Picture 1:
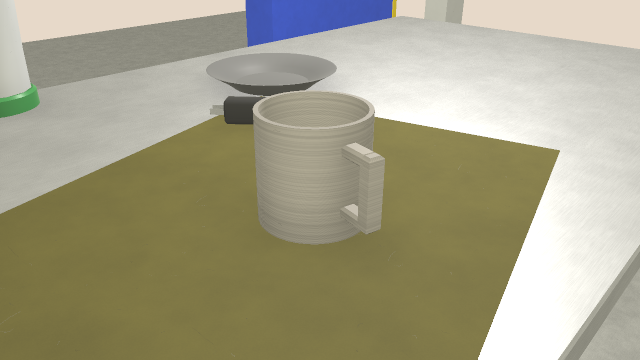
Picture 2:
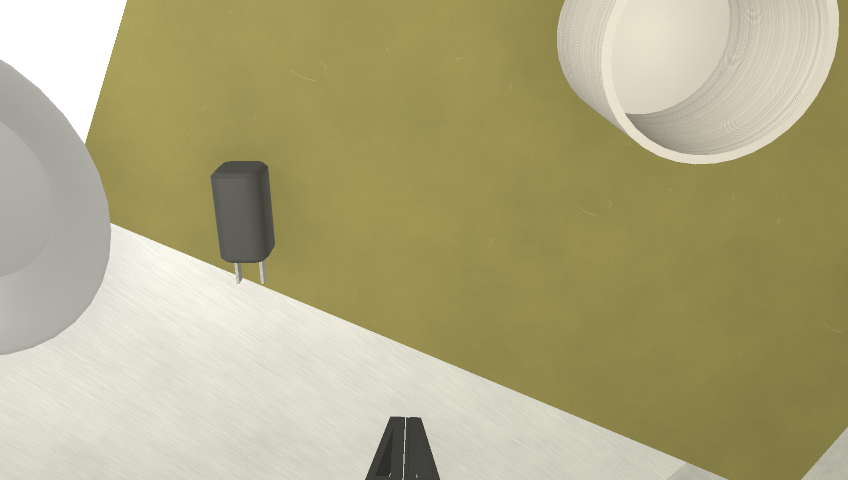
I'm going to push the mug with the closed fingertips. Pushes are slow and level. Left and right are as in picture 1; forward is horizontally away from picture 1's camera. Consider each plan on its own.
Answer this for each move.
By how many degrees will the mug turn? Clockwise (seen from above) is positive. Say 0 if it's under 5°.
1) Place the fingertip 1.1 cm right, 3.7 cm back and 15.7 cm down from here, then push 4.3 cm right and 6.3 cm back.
0
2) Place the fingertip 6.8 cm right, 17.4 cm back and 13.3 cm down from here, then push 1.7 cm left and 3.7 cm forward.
18
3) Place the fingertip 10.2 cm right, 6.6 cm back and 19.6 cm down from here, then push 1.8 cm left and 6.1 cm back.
38
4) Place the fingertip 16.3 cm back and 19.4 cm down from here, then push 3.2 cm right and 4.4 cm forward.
24
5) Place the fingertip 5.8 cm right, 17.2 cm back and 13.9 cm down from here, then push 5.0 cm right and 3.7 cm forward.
-32
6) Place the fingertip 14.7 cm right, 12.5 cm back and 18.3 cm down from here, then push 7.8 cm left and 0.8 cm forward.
0
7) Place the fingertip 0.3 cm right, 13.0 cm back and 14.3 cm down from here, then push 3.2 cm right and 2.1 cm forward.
17
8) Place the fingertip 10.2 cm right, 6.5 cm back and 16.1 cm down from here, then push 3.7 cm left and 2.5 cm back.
-22
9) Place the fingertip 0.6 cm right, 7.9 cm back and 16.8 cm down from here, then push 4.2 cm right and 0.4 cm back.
15
